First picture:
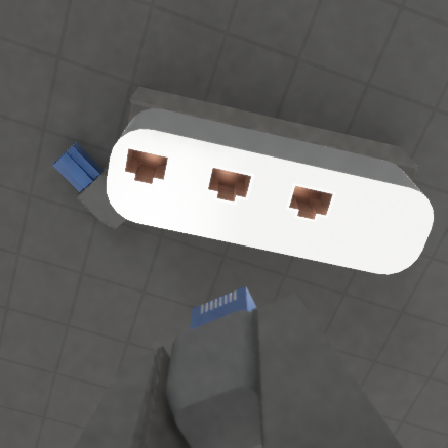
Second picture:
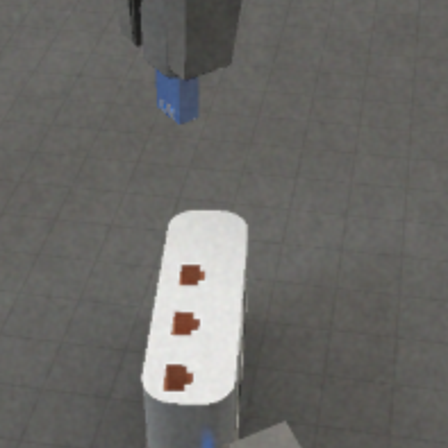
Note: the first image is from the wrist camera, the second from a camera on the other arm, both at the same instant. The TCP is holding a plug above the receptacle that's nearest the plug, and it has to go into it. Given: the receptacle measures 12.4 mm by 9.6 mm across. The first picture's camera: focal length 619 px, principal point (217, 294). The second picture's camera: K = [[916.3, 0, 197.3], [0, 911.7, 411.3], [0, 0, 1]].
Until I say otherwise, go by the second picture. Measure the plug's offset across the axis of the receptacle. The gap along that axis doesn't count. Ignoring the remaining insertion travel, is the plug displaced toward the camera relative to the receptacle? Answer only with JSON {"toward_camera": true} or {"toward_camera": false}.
{"toward_camera": true}

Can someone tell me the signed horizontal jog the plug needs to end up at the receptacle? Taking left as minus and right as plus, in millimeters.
-0.6 mm

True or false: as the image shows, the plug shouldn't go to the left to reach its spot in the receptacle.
False

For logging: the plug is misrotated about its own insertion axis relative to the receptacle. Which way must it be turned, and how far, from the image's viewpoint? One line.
clockwise 38 degrees

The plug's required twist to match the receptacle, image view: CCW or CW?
CW

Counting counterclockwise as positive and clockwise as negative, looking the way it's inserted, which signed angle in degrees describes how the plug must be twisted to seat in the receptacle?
-38°
